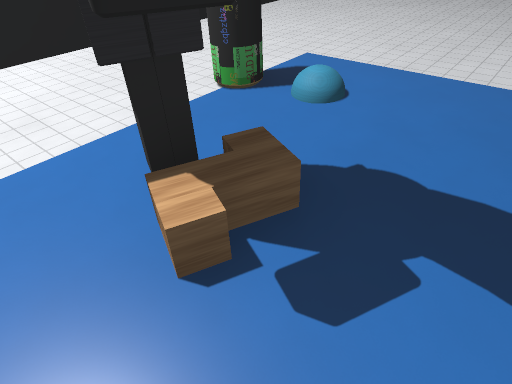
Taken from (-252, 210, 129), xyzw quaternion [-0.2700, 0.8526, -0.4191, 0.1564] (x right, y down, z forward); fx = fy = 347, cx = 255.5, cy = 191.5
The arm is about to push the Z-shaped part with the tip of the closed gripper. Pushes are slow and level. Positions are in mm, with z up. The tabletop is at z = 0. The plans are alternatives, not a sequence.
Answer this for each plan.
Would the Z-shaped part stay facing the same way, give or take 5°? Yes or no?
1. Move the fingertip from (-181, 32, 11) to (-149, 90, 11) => Yes
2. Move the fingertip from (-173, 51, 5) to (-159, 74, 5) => Yes
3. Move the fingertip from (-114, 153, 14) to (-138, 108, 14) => Yes
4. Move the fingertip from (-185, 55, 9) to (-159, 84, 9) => Yes
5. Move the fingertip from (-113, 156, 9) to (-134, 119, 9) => Yes
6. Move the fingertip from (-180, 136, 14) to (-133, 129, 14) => No
